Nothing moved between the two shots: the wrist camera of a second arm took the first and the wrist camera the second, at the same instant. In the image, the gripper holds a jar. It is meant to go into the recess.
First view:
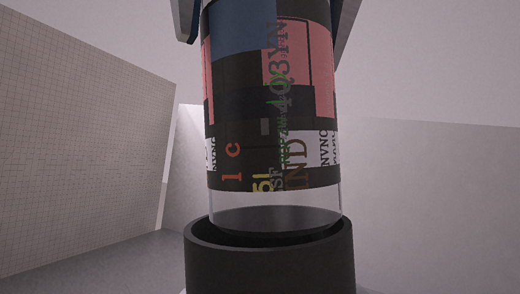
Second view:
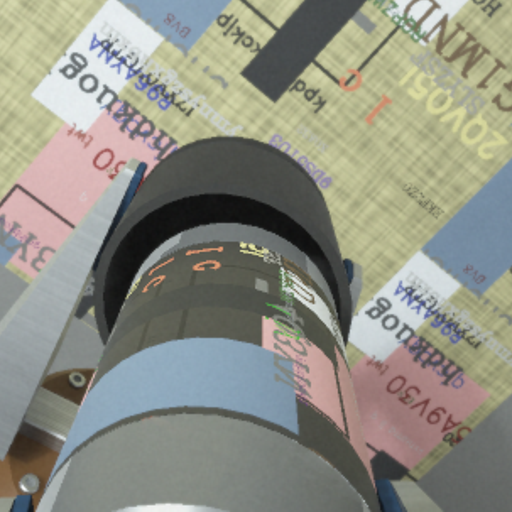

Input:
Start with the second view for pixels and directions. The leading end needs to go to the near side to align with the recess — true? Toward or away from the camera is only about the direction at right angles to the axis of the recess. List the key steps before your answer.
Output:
The second view: leading end at (230, 318), recess at (219, 307)
The first view: leading end at (275, 219), recess at (266, 221)
Let g be the gap along the axis, d the offset away from the second view's camera, and s the offset to the right in the second view
s ≈ 2.2 mm
In the second view it looks 1.5 mm out along the axis: 0.44 g + 0.9 d - 0.02 s = 1.5
In the first view it looks 0.4 mm out along the axis: 0.97 g - 0.24 d + 0.08 s = 0.4
Solving: g = 0.6 mm, d = 1.4 mm
Final answer: yes
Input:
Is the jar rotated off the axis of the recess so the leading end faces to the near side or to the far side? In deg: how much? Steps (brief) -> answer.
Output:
Leading end at (230, 318)
30 mm back along its center line: (220, 418)
If it were straight, that would be at (220, 418)
The difference has a component of 0.0 px to the near side
At about 6.46 px/mm, that's 0.0 / 6.46 = 0.0 mm
Its tail end leans asin(0.0 / 30) = 0° that way
Final answer: 0°
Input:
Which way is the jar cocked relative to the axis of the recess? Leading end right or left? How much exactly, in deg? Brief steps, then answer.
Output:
Leading end at (230, 318)
30 mm back along its center line: (220, 418)
If it were straight, that would be at (220, 418)
The difference has a component of 0.0 px right
At about 7.26 px/mm, that's 0.0 / 7.26 = 0.0 mm
Its tail end leans asin(0.0 / 30) = 0° that way
Final answer: 0°
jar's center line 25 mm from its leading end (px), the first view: (270, 132)
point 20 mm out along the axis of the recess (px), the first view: (262, 152)
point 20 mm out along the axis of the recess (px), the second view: (211, 366)
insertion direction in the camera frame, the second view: [0.14, -0.18, 0.97]
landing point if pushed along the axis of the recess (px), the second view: (230, 316)
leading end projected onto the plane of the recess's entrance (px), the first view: (275, 221)
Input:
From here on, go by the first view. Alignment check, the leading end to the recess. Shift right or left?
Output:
left
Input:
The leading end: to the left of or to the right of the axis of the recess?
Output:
right
